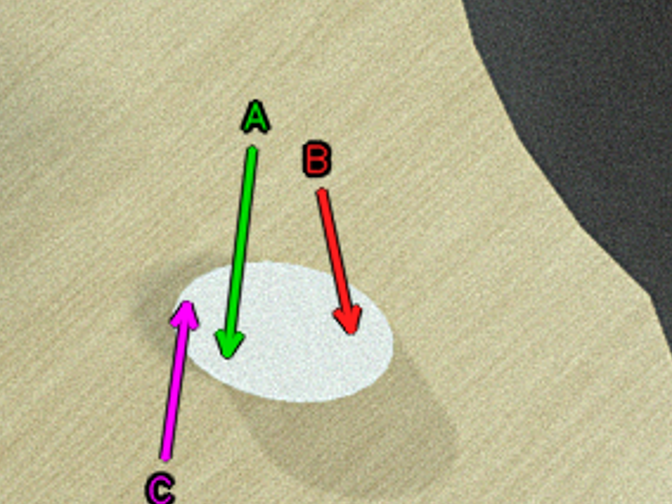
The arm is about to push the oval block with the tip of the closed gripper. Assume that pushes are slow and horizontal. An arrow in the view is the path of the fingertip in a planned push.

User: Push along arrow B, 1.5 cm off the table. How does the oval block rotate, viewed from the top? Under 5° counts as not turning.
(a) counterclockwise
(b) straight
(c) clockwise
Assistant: c

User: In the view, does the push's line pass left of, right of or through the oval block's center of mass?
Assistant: Right of it

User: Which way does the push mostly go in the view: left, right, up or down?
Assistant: down
